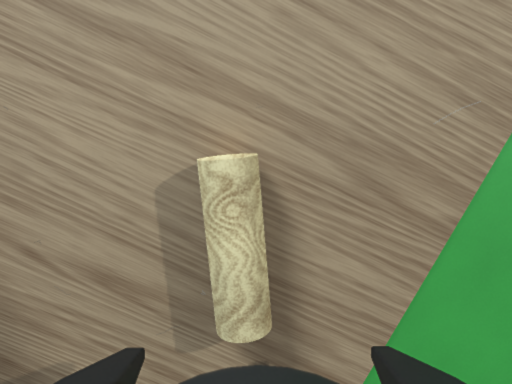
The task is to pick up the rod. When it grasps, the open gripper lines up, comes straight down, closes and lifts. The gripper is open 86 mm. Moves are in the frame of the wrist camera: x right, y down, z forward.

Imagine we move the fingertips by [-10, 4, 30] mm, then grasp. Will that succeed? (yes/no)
no

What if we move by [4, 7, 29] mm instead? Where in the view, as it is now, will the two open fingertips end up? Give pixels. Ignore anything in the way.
[173, 340] and [360, 339]

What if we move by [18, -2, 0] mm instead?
[193, 347] and [419, 346]

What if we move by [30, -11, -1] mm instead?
[224, 323] and [452, 322]

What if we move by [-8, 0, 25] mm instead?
[144, 327] and [335, 326]
